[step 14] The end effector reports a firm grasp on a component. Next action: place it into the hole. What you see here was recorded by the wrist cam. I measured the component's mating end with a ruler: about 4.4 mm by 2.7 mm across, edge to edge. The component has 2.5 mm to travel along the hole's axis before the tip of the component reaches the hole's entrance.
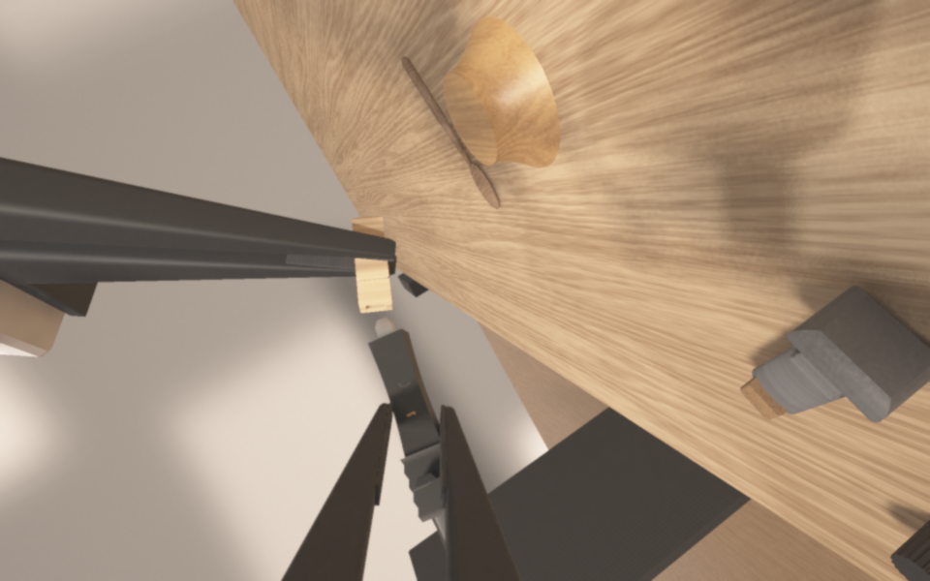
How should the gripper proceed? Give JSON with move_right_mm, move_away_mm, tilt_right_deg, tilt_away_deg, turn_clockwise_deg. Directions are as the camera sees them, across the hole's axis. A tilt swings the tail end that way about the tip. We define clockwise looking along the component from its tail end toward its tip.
{"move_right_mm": -1.3, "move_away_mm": -3.1, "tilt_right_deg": -12, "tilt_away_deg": 0, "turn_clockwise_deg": 19}
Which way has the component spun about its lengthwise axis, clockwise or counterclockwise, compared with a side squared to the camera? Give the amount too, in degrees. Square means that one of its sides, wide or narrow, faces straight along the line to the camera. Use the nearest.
Unclear from this view: probably between 11° counterclockwise and 40° counterclockwise. A closer look or another angle would help.
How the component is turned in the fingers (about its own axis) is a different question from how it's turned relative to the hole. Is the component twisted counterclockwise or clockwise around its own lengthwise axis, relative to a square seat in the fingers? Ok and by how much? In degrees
Can't tell exactly from this view: probably between 0° and 28° counterclockwise. I'd look again from closer, or from another side.
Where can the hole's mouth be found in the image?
(376, 307)
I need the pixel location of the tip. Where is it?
(382, 319)
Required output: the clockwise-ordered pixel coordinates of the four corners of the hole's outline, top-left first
(366, 306), (384, 304), (385, 308), (367, 309)
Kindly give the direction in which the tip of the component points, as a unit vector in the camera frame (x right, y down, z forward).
[-0.36, -0.88, 0.31]
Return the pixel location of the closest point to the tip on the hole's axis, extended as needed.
(376, 316)
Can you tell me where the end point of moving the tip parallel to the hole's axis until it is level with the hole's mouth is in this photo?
(381, 310)
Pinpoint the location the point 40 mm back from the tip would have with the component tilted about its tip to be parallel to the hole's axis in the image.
(398, 479)
